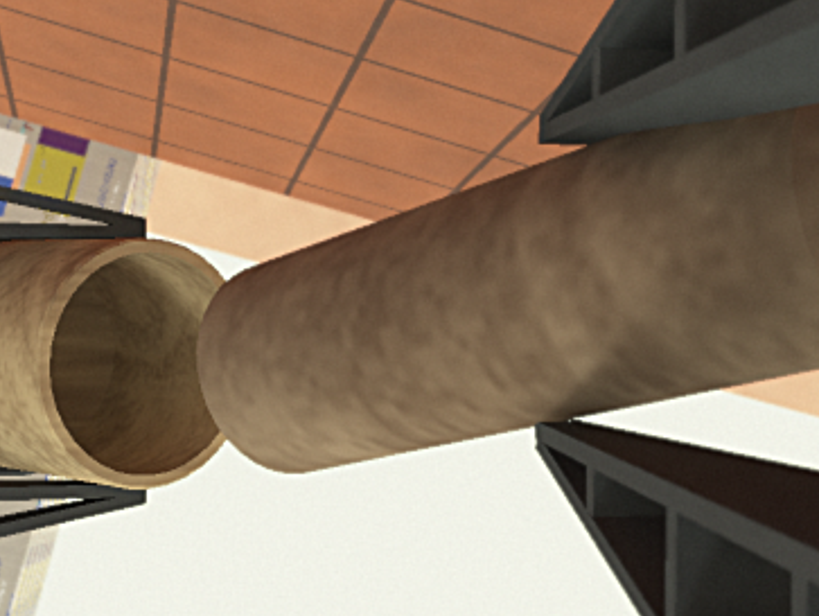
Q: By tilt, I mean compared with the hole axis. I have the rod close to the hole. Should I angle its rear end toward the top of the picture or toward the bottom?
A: Bottom
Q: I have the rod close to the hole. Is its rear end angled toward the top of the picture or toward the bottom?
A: Top
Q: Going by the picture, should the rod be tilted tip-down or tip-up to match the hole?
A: tip-up
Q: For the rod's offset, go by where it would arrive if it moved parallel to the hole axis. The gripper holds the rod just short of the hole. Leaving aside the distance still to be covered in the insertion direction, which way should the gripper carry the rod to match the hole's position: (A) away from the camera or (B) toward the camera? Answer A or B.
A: B
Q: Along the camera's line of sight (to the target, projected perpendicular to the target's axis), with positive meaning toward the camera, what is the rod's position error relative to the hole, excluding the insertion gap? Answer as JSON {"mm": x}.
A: {"mm": -2.2}
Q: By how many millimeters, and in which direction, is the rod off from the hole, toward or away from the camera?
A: 2.2 mm away from the camera
